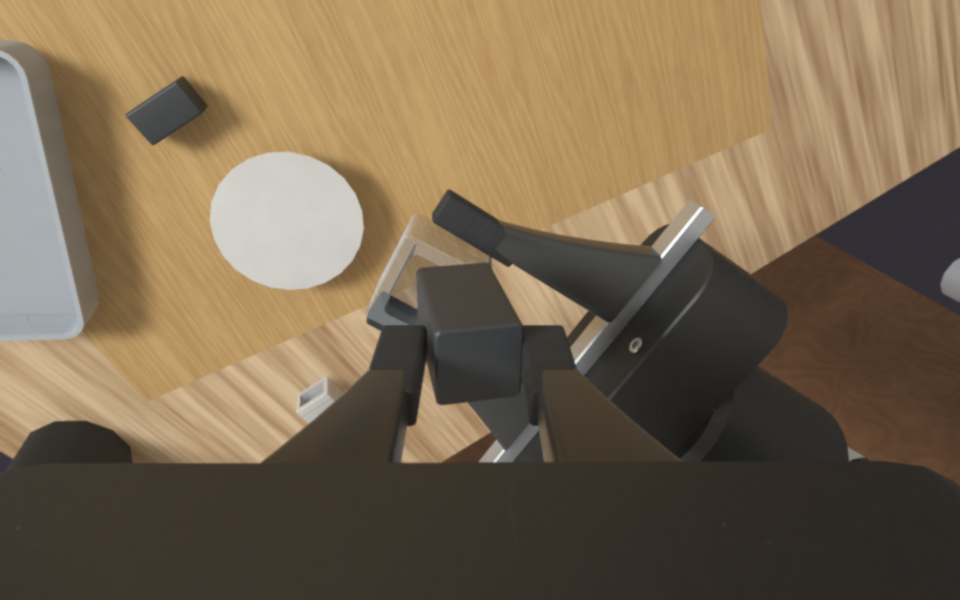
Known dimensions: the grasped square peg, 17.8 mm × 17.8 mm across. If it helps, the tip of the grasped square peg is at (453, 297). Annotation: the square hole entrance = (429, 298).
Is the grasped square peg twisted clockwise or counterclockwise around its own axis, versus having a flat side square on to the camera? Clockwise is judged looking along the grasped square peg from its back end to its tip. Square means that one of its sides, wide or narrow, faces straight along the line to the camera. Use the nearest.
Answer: clockwise
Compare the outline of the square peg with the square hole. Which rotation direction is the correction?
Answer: Clockwise
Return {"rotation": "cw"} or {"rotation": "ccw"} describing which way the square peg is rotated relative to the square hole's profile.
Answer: {"rotation": "ccw"}
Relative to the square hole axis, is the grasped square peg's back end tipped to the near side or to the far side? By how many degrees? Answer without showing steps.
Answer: 3.4° to the far side
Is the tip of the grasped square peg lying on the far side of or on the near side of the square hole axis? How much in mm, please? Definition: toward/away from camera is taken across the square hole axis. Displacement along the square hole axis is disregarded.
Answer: 6 mm to the near side
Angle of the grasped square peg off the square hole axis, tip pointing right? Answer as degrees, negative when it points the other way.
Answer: -12.4
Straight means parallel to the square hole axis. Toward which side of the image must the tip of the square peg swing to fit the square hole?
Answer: Right
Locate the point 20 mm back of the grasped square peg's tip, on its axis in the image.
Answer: (469, 340)
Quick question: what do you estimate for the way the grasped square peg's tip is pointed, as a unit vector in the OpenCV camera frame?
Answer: [-0.21, -0.46, 0.86]
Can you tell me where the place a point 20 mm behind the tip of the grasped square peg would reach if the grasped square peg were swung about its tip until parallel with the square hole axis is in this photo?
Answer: (450, 333)
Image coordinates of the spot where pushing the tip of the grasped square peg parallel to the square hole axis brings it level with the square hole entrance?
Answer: (455, 279)
